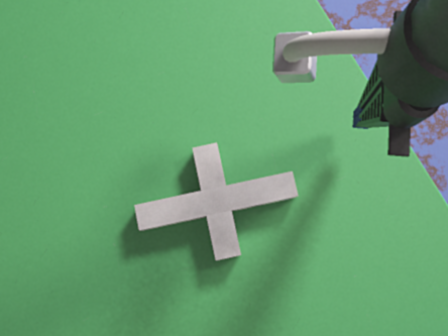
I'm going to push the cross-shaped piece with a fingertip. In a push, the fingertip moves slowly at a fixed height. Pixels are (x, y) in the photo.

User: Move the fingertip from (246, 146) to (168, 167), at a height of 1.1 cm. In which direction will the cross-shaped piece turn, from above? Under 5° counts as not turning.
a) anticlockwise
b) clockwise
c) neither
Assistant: a
